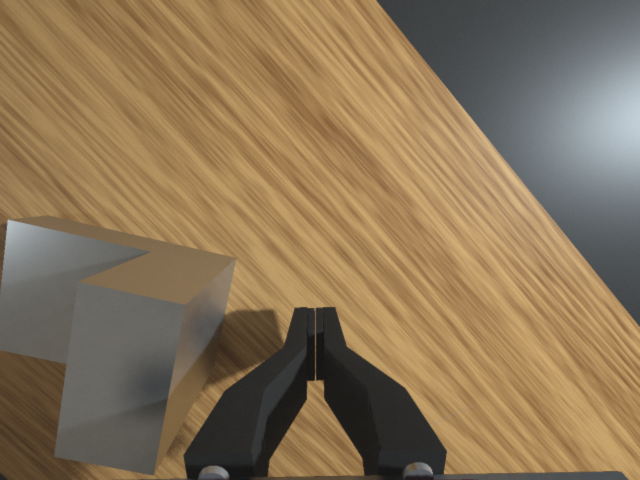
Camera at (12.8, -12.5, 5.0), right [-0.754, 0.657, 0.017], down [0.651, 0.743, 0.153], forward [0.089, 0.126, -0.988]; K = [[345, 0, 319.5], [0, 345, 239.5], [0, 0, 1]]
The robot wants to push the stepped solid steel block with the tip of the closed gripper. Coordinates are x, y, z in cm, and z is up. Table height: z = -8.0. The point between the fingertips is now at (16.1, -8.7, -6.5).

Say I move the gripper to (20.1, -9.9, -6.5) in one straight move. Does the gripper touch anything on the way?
Yes
